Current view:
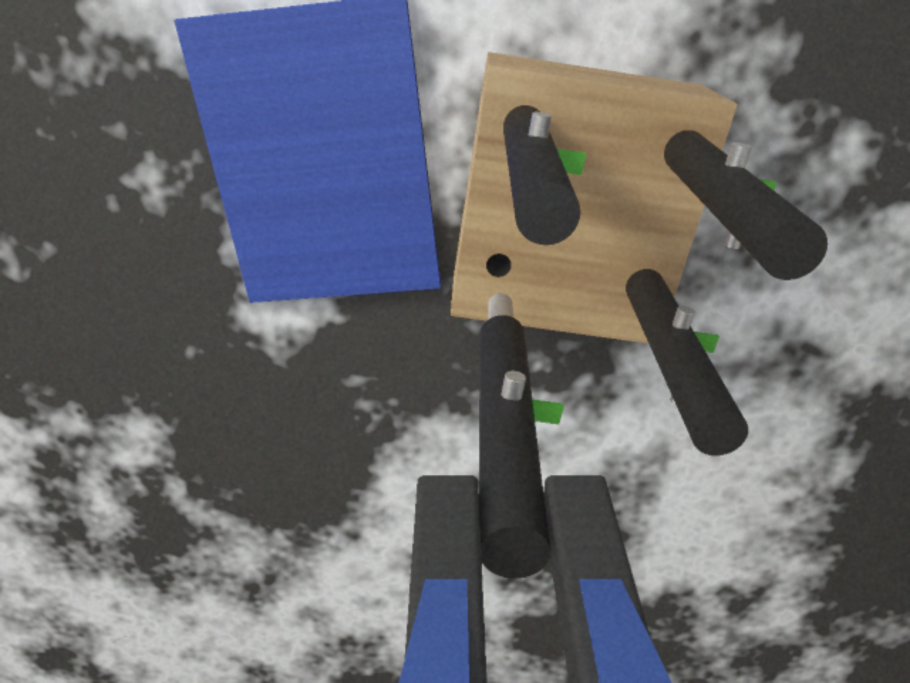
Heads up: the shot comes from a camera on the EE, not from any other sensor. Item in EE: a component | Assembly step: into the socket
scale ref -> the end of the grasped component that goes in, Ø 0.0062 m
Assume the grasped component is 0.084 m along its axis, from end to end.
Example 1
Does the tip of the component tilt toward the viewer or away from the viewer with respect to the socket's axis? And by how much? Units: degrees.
0°
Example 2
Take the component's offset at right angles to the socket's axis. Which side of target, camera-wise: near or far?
Far.
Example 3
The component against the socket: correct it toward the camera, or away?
toward the camera
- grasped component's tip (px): (500, 303)
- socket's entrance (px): (498, 265)
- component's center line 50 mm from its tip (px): (506, 418)
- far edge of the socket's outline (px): (499, 277)
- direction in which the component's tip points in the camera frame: [0.03, -0.48, 0.88]
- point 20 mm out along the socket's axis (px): (500, 296)
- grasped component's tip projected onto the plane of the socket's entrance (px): (498, 278)
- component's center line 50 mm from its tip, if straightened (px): (506, 418)
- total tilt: 0°
